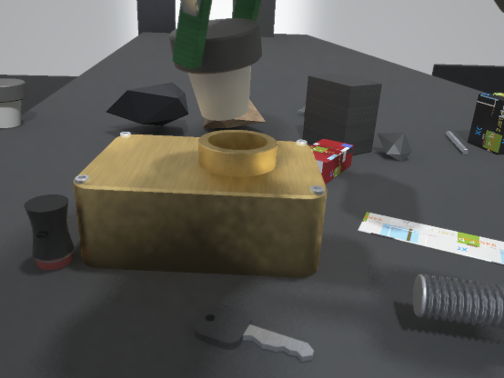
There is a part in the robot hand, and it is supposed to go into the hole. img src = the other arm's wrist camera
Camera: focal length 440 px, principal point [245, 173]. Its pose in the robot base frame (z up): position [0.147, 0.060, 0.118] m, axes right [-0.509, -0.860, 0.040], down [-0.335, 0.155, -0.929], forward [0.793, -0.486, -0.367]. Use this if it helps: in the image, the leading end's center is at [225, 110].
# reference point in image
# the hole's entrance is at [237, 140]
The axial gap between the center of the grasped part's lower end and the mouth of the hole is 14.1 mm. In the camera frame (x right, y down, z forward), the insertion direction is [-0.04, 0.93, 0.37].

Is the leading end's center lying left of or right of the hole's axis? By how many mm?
left, 6.8 mm
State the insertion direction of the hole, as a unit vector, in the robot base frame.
[0.00, 0.00, -1.00]
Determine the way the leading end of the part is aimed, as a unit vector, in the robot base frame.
[0.06, -0.20, -0.98]
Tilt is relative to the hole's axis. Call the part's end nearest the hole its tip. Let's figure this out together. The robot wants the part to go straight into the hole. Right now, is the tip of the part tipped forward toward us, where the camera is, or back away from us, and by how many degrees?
Back away from us, 8.9 degrees.
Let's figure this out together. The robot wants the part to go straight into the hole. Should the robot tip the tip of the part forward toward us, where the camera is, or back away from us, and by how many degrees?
Forward toward us, 8.9 degrees.
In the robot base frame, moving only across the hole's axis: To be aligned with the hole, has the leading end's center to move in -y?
yes
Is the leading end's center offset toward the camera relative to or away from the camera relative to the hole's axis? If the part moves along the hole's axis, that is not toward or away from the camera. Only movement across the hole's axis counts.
away
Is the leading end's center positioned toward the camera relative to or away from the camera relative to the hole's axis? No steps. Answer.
away
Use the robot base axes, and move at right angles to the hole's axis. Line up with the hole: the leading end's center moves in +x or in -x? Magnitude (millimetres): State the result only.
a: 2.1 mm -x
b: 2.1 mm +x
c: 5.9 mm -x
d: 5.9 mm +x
c
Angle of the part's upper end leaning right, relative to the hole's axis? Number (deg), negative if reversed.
-8.1
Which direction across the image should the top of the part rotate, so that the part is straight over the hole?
Right
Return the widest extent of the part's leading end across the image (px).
47 px
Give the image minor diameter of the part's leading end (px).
18 px
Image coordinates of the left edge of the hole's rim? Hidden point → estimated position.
[207, 139]
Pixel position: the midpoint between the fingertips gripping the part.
[215, 53]
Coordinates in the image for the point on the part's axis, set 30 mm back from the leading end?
[217, 50]
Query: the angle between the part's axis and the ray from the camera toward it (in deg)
68.0°
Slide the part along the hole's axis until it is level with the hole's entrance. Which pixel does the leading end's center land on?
[224, 138]
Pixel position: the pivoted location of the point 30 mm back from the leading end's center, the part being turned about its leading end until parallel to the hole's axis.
[226, 48]
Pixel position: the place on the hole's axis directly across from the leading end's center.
[238, 112]
